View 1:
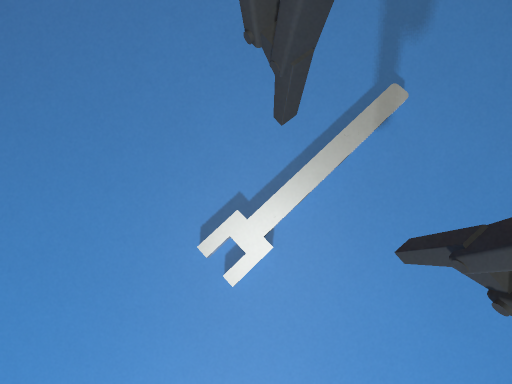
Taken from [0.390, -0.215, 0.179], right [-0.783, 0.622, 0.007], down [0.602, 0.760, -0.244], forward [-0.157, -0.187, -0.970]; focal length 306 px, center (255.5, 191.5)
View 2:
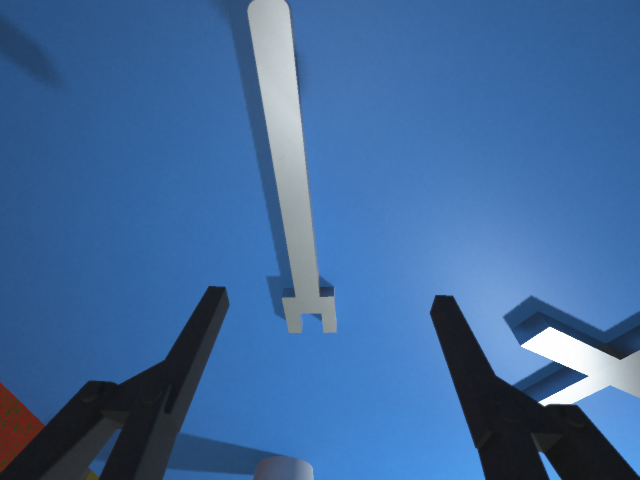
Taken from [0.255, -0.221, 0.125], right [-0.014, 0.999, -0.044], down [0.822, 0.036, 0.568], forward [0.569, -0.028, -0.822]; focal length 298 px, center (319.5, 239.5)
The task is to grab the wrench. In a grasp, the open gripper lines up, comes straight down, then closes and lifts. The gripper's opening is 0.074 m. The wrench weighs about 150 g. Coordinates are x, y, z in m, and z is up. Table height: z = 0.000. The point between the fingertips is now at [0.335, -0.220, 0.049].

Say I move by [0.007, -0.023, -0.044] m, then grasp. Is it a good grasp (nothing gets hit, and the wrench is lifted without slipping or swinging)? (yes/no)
yes
